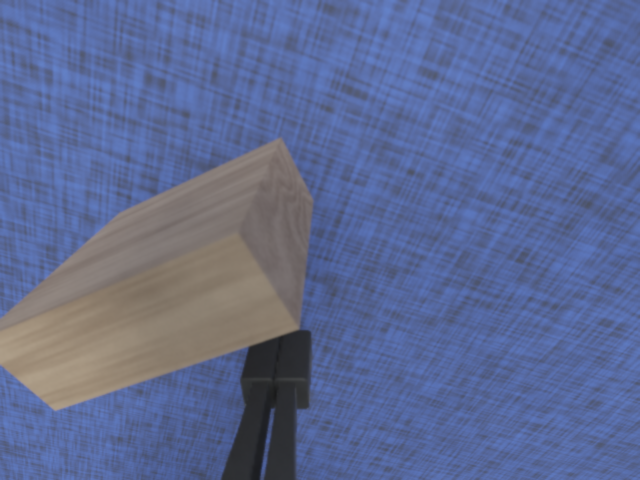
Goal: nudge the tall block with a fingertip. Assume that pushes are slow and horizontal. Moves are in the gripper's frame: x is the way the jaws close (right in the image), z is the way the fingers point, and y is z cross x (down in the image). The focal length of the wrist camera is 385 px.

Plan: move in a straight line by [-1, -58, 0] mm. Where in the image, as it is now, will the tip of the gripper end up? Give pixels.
[264, 193]

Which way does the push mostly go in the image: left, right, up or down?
up

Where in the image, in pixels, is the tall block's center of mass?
[184, 254]

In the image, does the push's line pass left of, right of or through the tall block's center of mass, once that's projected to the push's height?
Right of it

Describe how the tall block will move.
It slides, and turns counterclockwise by about 35° (seen from above).
